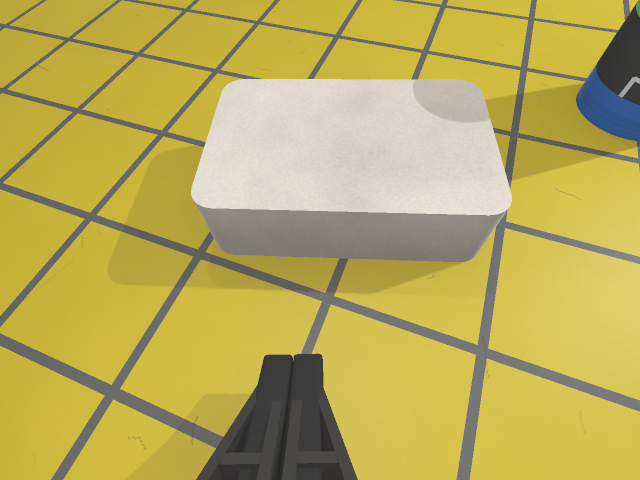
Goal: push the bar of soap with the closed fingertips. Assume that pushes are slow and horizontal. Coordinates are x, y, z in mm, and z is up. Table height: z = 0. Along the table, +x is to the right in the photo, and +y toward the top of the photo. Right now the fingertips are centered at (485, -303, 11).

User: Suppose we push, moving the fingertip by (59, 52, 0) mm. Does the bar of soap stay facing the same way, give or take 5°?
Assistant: No.
